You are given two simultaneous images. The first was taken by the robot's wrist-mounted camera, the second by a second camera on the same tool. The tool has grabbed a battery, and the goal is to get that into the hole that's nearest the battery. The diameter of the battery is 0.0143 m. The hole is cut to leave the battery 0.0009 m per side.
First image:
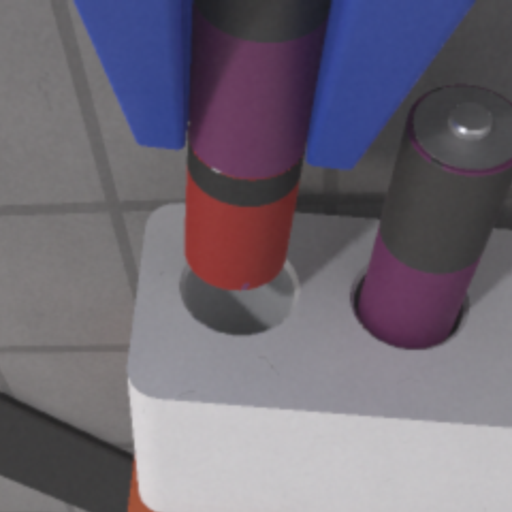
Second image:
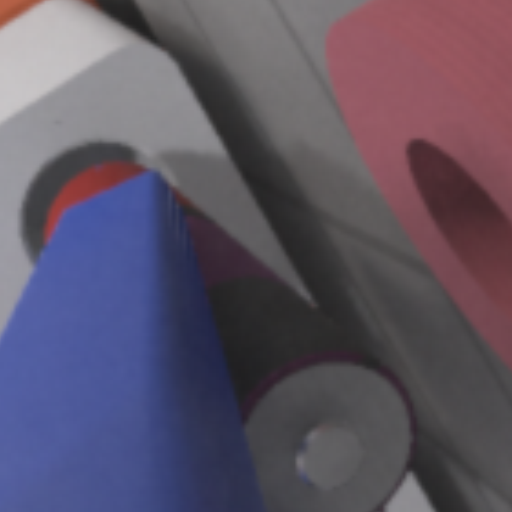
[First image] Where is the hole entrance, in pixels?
[239, 286]

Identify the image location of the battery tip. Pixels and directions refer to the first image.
[235, 252]

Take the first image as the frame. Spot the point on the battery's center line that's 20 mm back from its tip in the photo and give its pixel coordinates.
[248, 122]

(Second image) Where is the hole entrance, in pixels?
[101, 218]

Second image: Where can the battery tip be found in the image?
[113, 229]

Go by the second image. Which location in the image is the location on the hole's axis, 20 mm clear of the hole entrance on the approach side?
[156, 280]

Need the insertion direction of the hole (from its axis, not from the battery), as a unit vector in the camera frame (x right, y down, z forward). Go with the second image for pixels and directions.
[-0.17, -0.22, 0.96]

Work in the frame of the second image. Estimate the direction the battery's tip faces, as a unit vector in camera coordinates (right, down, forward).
[-0.20, -0.23, 0.95]

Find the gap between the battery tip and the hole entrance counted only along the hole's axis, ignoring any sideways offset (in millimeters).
7 mm

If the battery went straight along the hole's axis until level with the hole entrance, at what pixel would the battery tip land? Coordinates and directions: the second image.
[97, 210]

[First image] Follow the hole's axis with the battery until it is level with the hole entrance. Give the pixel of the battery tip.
[232, 286]

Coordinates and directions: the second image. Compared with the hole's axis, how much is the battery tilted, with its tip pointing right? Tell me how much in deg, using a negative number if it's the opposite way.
-2

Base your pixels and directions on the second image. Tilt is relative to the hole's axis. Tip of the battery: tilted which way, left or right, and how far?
2° to the left

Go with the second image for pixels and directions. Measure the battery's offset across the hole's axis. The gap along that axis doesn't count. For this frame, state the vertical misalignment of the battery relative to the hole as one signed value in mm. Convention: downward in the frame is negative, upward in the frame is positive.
+1 mm

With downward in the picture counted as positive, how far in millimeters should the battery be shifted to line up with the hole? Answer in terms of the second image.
+1 mm

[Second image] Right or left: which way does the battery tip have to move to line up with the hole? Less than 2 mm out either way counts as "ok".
ok

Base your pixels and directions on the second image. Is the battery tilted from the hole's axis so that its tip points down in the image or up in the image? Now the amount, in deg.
up, 1°
